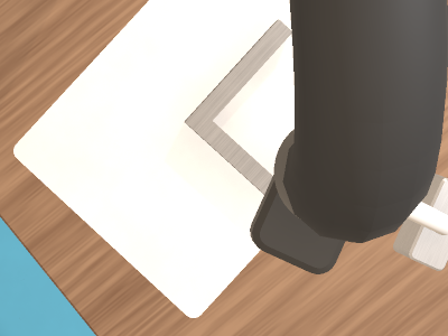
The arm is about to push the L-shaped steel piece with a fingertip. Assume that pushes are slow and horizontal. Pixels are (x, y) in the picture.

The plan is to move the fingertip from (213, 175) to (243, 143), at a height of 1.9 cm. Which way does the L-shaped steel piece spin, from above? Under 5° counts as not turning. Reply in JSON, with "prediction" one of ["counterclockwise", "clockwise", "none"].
{"prediction": "counterclockwise"}
